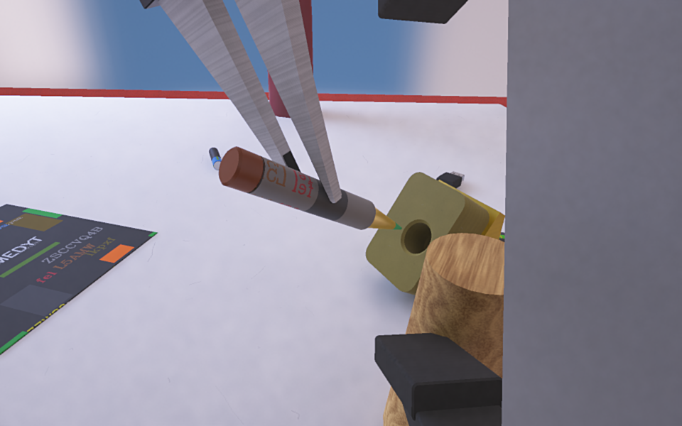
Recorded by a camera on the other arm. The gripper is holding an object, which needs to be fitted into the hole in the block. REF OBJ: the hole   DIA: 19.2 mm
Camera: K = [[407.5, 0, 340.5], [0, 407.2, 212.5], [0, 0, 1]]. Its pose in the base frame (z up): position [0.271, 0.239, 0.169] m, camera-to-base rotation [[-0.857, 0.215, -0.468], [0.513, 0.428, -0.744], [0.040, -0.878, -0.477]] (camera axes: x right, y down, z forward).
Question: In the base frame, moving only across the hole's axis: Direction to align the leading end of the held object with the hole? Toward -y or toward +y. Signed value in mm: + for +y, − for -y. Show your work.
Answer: Move toward the bottom of the picture ≈ 1.1 mm, along [0.54, 0.16, -0.83]
Move further from the camera ≈ 1.2 mm, along [0.09, -0.99, -0.14]
y: 1.1 × 0.16 + 1.2 × -0.99 = -1.0 mm
Answer: -1.0
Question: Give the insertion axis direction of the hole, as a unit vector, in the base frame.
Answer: [-0.84, 0.00, -0.54]
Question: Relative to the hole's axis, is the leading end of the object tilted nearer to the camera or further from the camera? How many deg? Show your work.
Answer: If it were straight, the object would be seen about 41° from end-on
It's seen about 38° from end-on
Its rear end leans 41 - 38 = 3° nearer to the camera, so its leading end points further from the camera
Answer: 3° further
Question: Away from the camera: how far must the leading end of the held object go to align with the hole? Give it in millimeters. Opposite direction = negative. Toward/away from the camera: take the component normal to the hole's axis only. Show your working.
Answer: Leading end at [400, 228], hole at [416, 237]
Gap along the axis ≈ 17.1 mm
Pushed straight in, it lands at [418, 236]
Its miss has a component of 1.6 px nearer to the camera
Scale that way ≈ 1.36 px/mm
Offset = 1.6 / 1.36 = 1.2 mm
Answer: +1.2
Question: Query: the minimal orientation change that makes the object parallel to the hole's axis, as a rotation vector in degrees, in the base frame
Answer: [2, -2, -3]
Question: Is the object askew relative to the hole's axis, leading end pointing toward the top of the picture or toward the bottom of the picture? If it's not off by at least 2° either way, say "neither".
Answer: Up
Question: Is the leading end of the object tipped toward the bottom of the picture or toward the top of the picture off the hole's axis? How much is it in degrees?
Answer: 3° up
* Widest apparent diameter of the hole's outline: 33 px
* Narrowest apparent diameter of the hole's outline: 26 px
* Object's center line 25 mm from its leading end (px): [372, 218]
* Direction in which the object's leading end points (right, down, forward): [0.69, 0.24, 0.69]
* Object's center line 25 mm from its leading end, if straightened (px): [371, 215]
